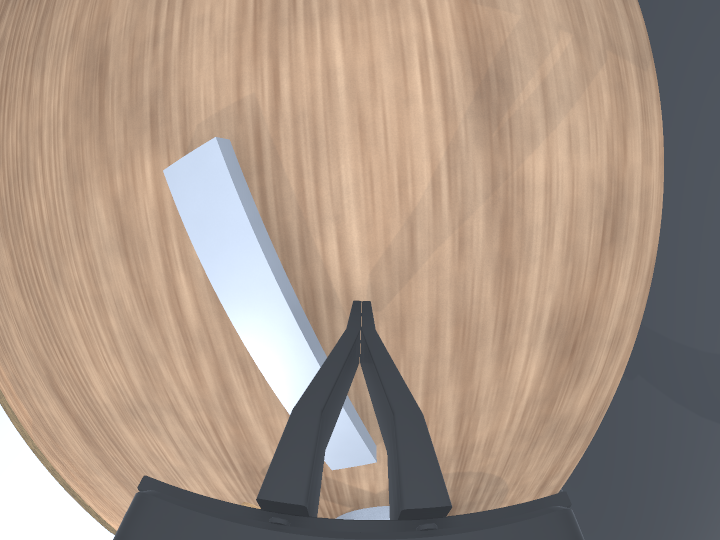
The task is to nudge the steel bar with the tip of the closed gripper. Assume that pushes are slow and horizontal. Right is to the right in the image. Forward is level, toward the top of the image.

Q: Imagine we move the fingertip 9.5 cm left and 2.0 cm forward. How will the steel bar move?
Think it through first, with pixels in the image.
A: The push goes from (361, 317) to (200, 281).
In the image, it goes mostly left.
The center of mass is at (281, 342).
The push's line passes above the center of mass.
Pushing left, above the center of mass, turns it counterclockwise.
Answer: It slides, and turns counterclockwise by about 25° (seen from above).

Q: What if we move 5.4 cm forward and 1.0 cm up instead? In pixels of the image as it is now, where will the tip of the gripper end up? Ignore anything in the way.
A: (361, 223)
